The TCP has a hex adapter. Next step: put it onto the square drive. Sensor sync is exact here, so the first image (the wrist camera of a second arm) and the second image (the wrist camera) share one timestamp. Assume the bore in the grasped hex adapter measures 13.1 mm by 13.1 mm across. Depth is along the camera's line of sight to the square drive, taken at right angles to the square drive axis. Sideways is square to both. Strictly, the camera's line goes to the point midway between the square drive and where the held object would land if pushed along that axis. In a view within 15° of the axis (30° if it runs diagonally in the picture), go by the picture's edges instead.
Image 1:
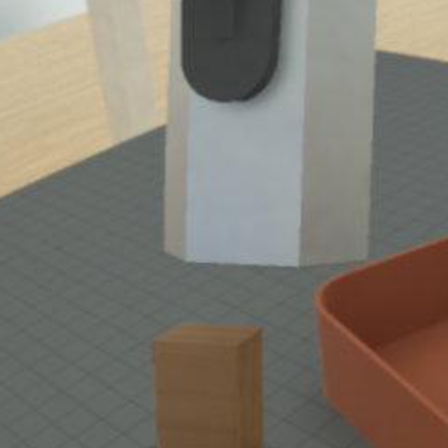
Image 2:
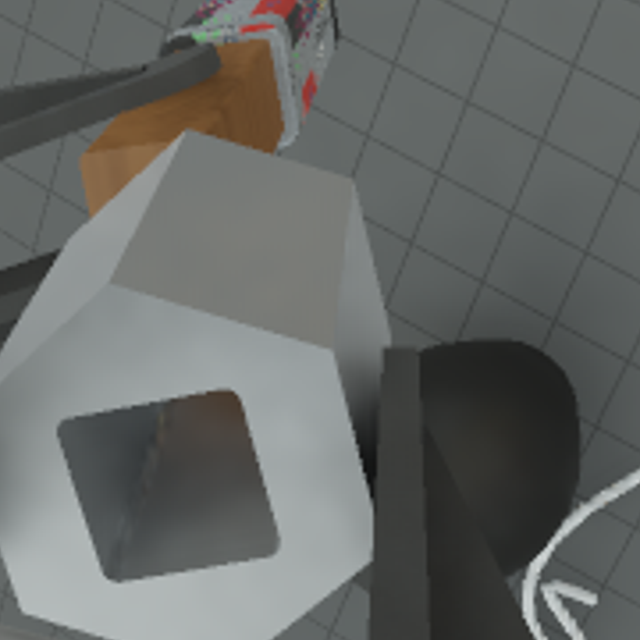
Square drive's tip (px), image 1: [208, 333]
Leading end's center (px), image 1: [263, 256]
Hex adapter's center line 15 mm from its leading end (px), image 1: [265, 155]
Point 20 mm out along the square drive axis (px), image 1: [206, 192]
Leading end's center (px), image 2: [230, 287]
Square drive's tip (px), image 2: [152, 208]
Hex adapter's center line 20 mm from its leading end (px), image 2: [204, 371]
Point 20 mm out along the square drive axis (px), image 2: [110, 273]
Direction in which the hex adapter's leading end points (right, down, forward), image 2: [0.01, -0.26, 0.97]
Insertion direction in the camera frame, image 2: [0.05, -0.24, 0.97]
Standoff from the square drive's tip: 10.1 mm
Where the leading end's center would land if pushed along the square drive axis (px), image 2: [244, 254]
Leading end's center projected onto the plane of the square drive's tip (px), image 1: [263, 324]
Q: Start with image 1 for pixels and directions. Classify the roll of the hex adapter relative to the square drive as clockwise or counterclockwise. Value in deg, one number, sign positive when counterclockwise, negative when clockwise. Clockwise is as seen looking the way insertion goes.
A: 4
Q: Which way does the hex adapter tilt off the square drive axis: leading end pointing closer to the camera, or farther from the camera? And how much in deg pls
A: 1 degree closer
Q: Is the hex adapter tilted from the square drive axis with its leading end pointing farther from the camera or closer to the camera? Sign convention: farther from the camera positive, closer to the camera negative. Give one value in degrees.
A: -1
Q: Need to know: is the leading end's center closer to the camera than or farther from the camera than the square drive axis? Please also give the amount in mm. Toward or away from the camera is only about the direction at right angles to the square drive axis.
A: 5.9 mm farther
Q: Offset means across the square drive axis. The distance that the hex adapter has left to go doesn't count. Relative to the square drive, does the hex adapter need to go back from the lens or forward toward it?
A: Forward toward the lens, 5.9 mm.
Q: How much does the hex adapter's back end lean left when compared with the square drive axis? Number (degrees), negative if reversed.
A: -2
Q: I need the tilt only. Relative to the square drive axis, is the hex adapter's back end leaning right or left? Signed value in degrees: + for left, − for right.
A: -2
